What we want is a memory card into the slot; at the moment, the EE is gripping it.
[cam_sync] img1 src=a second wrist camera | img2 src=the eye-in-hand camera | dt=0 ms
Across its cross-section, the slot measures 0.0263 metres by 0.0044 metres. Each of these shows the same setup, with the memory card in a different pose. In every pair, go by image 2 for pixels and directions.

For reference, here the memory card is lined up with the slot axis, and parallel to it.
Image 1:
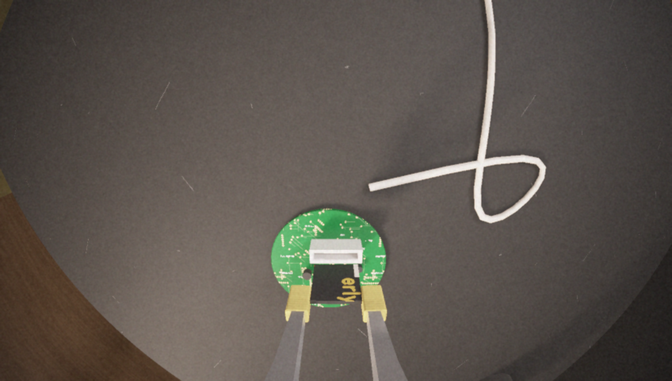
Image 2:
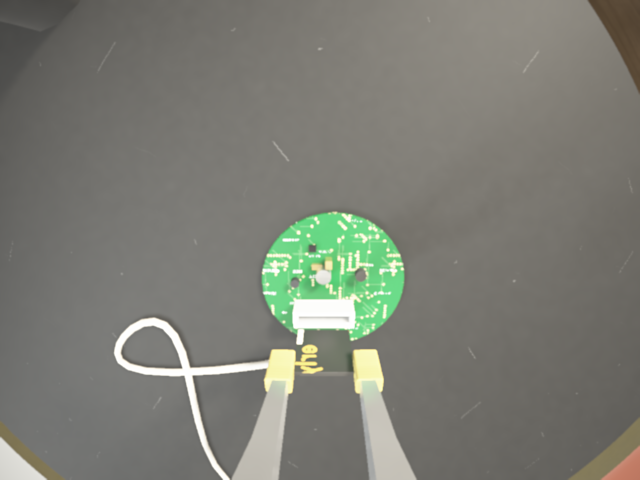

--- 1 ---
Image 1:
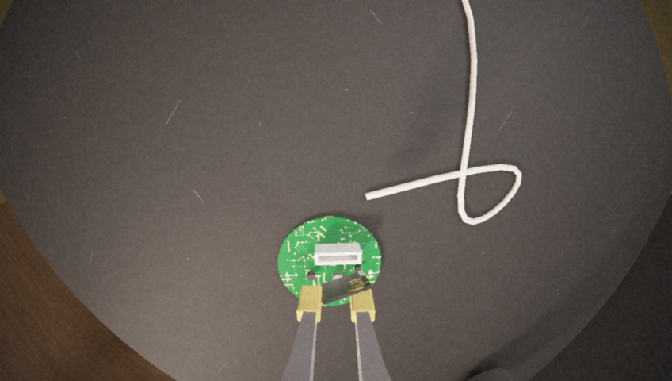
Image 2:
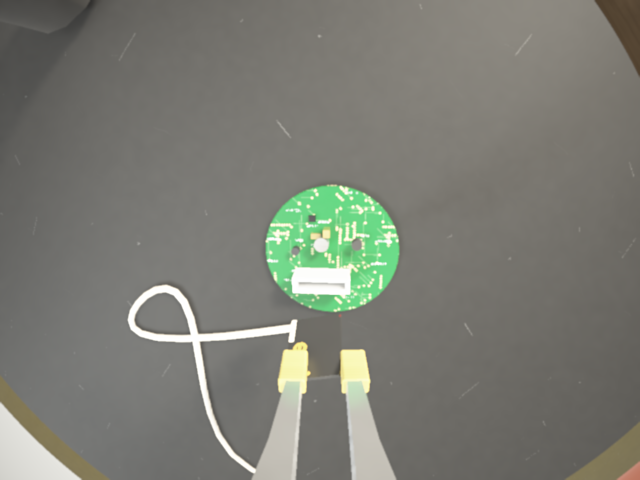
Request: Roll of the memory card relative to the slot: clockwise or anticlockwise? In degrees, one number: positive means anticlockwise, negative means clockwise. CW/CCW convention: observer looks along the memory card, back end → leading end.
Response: 17.5
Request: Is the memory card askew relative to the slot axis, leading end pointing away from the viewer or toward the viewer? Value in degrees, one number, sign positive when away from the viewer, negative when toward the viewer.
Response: -19.8
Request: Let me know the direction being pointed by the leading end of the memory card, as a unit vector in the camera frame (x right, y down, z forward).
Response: [0.05, -0.62, 0.78]

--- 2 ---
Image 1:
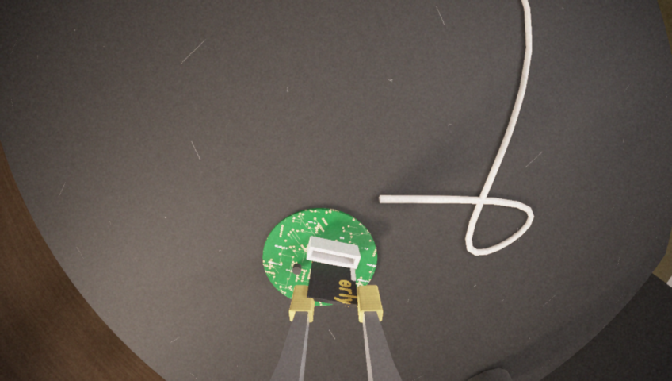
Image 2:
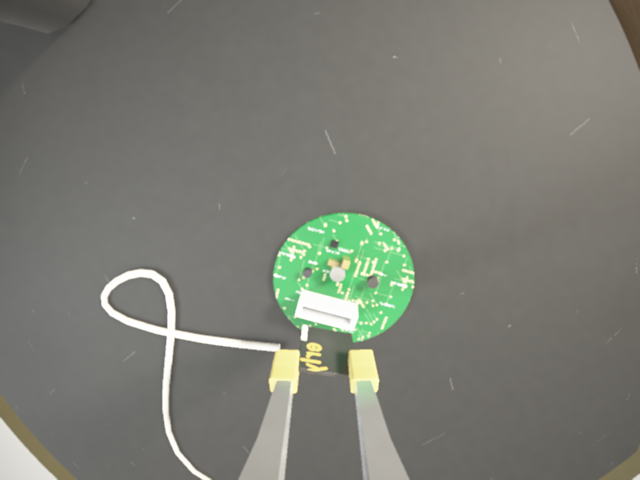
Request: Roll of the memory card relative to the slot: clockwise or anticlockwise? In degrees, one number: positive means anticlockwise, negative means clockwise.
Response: 3.1
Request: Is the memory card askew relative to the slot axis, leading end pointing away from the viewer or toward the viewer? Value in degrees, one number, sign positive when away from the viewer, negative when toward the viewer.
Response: -0.8
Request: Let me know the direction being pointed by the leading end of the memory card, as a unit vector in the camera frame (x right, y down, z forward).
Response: [0.00, -0.29, 0.96]

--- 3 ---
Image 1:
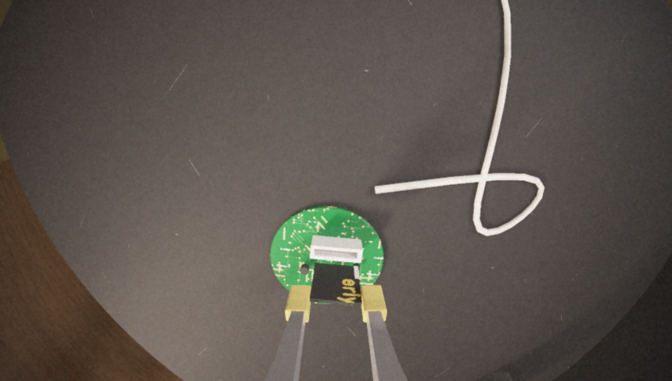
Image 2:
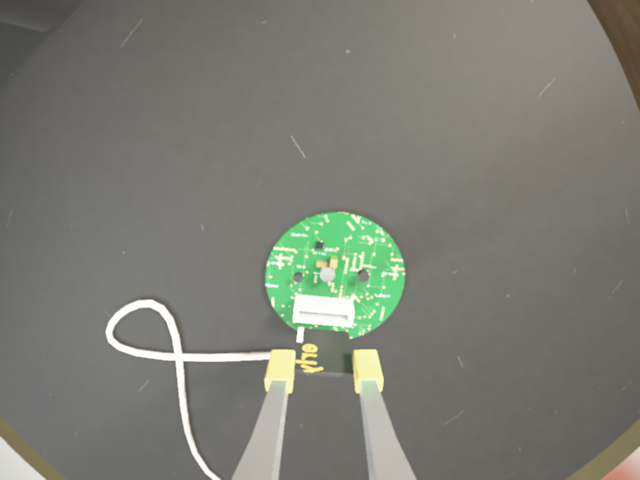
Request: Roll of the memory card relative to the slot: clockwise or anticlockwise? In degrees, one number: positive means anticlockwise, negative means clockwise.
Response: 0.0
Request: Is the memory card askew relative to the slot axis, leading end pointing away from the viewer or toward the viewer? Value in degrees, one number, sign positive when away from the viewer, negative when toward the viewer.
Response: 0.0
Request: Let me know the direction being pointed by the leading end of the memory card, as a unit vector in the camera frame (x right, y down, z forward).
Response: [-0.01, -0.29, 0.96]

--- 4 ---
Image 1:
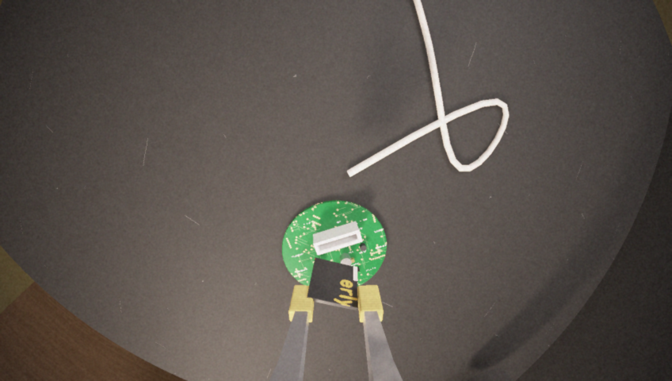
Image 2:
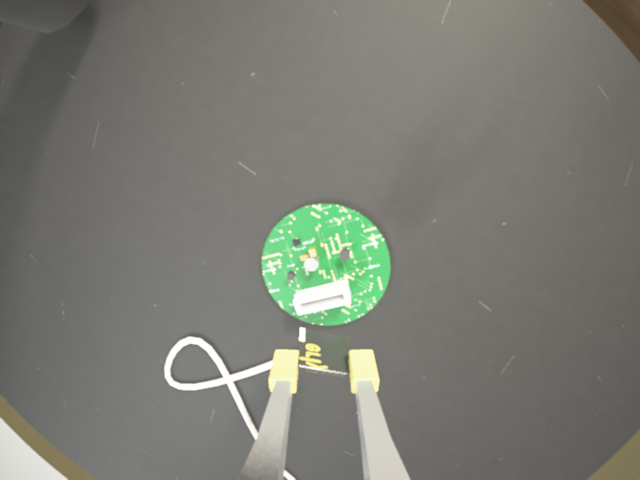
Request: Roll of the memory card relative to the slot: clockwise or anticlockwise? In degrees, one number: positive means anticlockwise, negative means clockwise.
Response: -30.8
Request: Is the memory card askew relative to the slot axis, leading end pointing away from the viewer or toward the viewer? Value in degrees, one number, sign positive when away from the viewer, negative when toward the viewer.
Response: 4.5
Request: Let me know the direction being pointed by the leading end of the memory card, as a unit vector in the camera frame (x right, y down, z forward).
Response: [-0.05, -0.21, 0.98]
